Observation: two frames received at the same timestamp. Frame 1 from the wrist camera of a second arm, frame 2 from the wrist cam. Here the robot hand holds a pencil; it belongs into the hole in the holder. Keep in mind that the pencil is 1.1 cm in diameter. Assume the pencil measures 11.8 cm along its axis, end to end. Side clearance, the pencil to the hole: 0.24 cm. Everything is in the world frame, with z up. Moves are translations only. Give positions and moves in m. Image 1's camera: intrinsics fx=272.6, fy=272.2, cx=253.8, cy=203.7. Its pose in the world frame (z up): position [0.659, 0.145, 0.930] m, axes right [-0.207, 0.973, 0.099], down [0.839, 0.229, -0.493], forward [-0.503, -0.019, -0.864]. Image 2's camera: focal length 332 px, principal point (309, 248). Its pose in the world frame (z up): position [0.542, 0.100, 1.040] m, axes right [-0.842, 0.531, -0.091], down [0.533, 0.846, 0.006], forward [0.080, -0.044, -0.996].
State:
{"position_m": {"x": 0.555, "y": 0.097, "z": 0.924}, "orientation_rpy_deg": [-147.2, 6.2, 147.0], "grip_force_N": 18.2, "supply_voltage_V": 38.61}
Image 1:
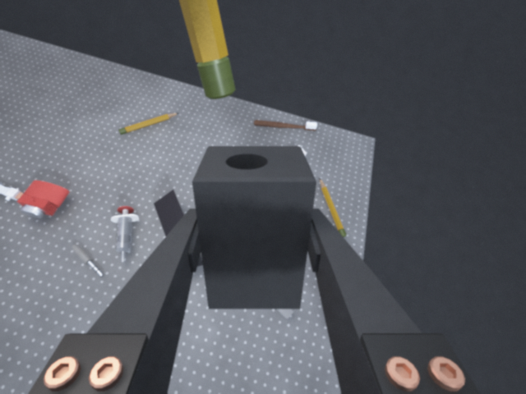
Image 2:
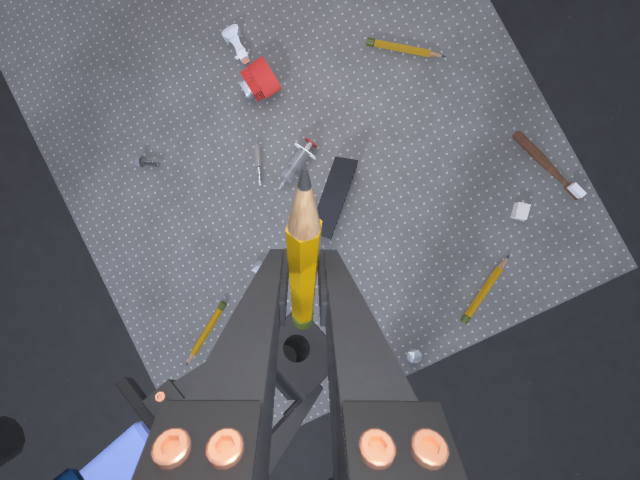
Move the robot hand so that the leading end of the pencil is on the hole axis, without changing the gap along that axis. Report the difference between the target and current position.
{"x": 0.005, "y": 0.010, "z": 0.005}
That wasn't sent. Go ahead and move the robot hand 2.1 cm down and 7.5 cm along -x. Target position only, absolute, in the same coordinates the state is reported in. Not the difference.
{"x": 0.480, "y": 0.097, "z": 0.903}
